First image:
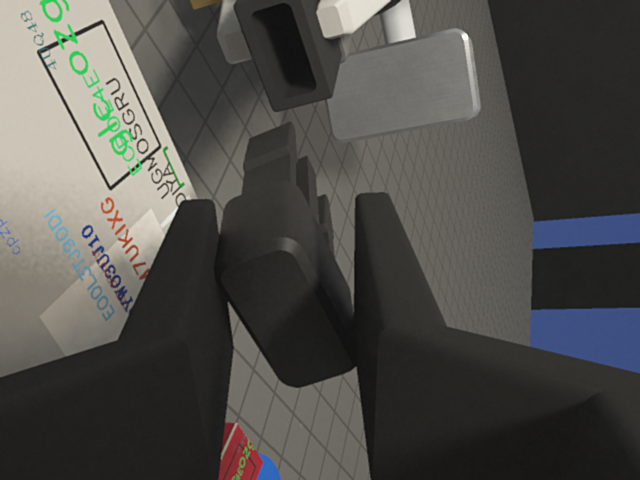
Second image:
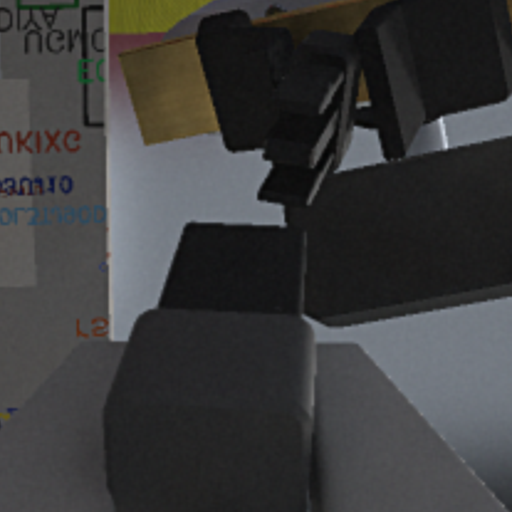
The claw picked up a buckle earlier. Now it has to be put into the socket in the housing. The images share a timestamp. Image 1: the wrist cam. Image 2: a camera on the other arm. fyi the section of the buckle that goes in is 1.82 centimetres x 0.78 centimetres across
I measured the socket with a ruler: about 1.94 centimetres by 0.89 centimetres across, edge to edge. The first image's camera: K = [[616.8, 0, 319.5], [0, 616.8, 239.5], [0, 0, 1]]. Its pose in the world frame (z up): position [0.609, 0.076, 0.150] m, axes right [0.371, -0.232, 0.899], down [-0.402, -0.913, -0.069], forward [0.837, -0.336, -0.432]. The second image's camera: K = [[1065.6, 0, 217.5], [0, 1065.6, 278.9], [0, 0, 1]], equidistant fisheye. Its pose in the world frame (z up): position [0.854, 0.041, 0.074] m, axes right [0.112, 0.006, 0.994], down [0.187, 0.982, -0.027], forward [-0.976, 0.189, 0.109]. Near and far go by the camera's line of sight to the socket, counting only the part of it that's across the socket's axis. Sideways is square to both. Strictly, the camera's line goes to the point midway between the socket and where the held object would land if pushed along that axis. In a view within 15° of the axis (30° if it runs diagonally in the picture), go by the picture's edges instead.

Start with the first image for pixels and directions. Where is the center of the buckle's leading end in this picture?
[290, 171]

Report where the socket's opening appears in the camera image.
[284, 52]

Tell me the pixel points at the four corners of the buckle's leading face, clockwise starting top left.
[248, 138], [291, 120], [329, 201], [289, 217]

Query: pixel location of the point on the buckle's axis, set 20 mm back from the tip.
[290, 235]

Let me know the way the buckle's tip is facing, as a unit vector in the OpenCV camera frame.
[-0.04, -0.55, 0.84]

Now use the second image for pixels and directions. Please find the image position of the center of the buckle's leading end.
[288, 153]

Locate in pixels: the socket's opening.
[243, 318]

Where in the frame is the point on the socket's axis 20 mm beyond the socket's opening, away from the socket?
[254, 252]

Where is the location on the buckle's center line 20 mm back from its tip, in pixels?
[311, 117]

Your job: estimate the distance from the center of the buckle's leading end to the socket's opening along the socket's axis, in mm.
36

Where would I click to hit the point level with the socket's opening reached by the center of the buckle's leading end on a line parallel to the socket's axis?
[276, 250]

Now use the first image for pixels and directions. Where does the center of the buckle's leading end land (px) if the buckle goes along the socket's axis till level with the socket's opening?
[314, 88]

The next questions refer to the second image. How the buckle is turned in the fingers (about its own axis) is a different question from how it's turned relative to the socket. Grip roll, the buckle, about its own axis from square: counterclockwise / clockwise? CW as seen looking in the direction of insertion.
Counterclockwise

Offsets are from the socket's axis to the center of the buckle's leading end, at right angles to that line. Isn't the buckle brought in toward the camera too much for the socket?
Yes

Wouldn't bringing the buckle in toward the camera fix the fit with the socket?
No

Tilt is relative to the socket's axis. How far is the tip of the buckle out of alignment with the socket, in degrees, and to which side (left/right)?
8.9 degrees, left

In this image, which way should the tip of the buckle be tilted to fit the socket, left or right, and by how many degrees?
Right, 8.9 degrees

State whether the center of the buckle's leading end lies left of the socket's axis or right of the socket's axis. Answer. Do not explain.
Right

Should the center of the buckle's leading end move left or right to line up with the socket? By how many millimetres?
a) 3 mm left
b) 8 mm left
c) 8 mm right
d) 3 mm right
a

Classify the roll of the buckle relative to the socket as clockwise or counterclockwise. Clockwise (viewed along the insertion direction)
Counterclockwise

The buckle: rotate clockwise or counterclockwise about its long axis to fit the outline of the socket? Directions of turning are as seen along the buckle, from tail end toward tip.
Clockwise

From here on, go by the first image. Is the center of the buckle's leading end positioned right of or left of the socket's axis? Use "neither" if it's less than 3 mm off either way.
Right

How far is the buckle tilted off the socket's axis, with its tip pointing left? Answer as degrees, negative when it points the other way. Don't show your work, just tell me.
+6.9
